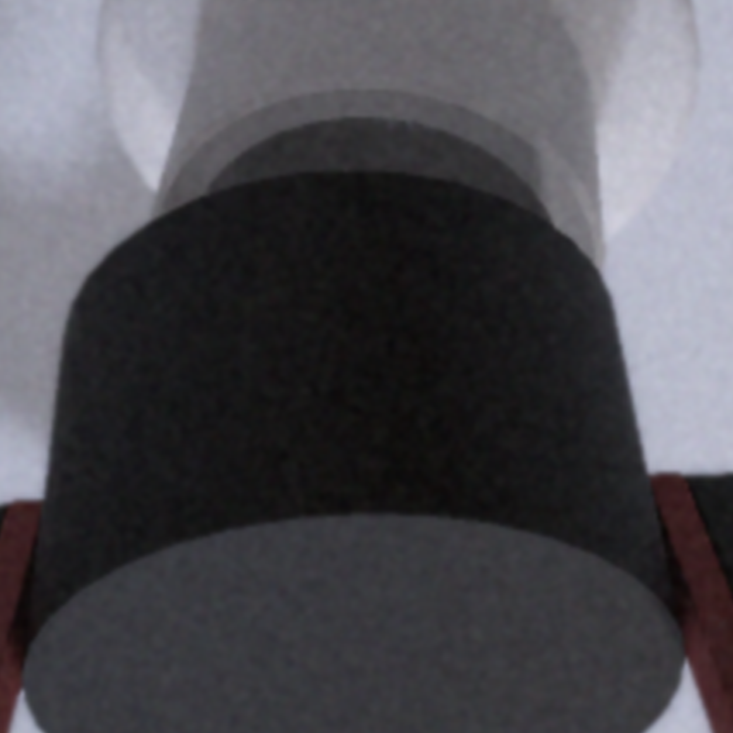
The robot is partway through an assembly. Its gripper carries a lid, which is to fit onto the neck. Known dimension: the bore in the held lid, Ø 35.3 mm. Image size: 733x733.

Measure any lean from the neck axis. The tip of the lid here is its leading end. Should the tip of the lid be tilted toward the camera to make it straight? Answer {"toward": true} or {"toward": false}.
{"toward": false}
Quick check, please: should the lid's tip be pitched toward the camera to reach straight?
No
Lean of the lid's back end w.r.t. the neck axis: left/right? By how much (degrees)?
7° right
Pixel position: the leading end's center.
(341,356)
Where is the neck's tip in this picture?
(373,268)
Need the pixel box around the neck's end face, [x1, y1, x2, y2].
[156, 89, 595, 422]
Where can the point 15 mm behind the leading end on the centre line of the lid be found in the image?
(349,549)
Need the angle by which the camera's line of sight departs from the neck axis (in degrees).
42
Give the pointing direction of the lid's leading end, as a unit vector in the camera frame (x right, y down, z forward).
[-0.03, -0.68, 0.73]
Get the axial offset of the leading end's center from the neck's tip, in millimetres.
9.4
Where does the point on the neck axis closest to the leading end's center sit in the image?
(364,358)
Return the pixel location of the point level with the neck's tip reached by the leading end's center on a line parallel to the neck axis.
(351,267)
